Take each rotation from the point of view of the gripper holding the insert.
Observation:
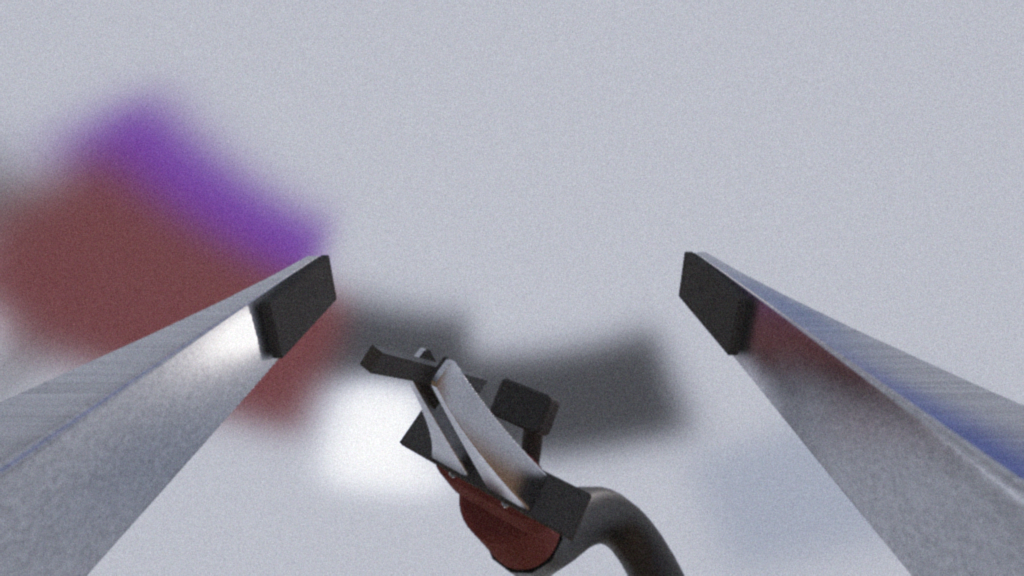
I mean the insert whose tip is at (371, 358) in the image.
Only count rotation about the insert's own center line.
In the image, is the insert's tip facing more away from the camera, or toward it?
toward
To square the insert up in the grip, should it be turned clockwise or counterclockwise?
clockwise
